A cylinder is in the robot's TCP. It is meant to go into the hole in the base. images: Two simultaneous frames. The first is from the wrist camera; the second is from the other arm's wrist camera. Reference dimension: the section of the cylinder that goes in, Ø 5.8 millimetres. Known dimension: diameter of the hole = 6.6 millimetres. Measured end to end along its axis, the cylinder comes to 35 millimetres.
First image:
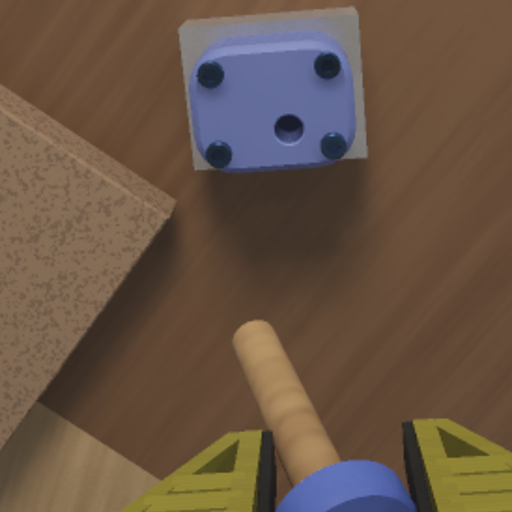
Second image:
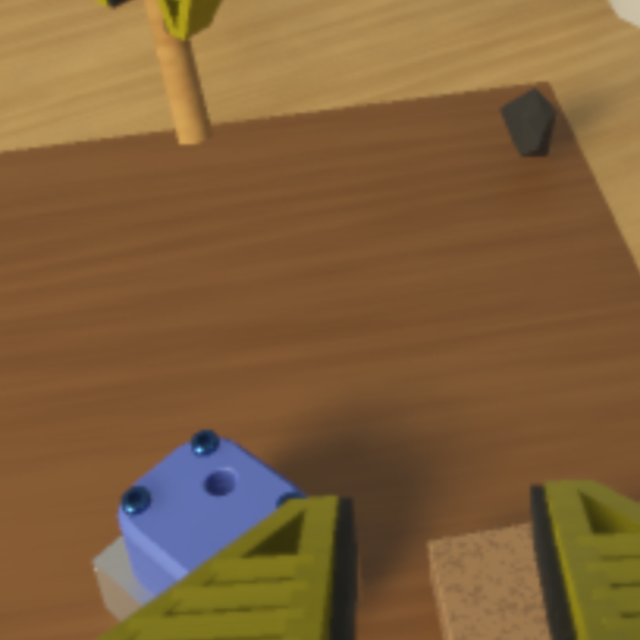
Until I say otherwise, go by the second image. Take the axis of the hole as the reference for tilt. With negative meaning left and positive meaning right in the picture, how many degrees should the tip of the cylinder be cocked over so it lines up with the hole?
-2.9°
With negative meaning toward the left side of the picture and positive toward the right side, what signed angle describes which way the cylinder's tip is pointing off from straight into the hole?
+2.9°
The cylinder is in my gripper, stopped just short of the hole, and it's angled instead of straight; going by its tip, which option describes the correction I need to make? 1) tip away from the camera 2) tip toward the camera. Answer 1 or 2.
1
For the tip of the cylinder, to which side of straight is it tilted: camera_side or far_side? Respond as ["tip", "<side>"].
["tip", "camera_side"]
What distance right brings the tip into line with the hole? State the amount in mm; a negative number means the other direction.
-7.2
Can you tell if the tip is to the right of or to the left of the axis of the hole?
right
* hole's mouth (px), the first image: (289, 130)
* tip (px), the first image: (253, 339)
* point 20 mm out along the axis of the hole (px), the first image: (288, 155)
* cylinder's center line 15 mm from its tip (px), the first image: (289, 415)
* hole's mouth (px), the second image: (220, 481)
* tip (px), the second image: (196, 139)
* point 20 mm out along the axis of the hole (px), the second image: (206, 411)
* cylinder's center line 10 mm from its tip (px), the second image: (182, 83)
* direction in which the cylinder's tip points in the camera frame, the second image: [0.20, 0.96, 0.19]
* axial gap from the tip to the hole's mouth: 82.8 mm
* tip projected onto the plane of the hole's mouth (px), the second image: (256, 473)
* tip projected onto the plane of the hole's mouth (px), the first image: (272, 156)
